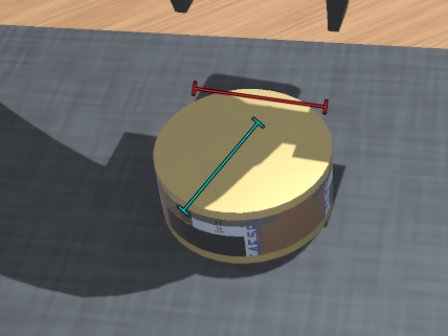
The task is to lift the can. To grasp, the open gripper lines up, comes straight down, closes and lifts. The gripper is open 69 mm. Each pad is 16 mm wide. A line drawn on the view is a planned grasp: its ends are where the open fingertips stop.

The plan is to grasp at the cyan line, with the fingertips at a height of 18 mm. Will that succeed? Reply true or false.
false
